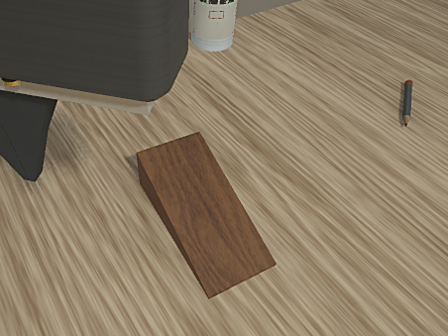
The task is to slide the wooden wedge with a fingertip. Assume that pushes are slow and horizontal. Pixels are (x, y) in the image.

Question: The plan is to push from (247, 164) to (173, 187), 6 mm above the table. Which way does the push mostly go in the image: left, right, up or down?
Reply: left

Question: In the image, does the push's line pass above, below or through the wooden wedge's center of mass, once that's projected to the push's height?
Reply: Above it

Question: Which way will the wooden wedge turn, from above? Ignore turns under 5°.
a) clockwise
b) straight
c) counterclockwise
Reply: c
